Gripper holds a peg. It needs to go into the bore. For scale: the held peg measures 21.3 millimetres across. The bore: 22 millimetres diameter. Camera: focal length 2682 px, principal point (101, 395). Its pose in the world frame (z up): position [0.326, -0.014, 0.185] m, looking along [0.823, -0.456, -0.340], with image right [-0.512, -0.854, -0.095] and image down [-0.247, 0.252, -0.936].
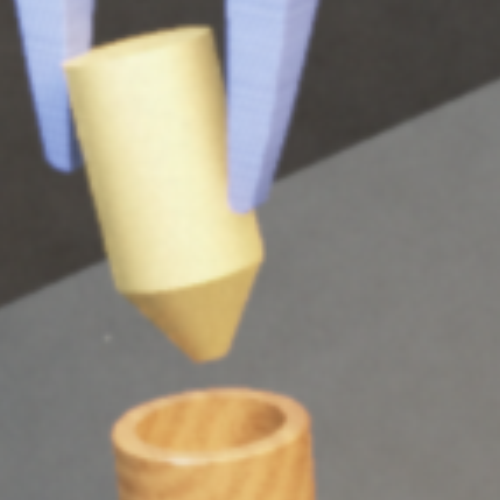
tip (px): (209, 355)
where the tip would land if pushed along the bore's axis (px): (215, 421)
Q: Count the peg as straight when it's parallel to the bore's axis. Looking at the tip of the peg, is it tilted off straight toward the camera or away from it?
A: Toward
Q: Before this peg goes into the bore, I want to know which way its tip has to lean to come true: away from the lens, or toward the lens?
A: Away from the lens
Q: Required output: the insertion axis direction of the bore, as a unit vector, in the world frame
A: [0.00, 0.00, -1.00]
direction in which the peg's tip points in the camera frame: [0.24, 0.95, 0.22]
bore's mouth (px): (210, 423)
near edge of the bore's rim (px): (212, 450)
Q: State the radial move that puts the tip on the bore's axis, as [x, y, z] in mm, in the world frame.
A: [0.0, 0.9, 0.0]
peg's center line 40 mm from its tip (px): (144, 84)
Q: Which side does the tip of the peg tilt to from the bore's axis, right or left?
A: right
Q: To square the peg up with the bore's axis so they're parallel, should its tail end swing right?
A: yes
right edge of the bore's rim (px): (286, 416)
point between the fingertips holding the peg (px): (154, 187)
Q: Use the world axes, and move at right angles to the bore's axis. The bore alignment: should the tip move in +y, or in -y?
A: +y
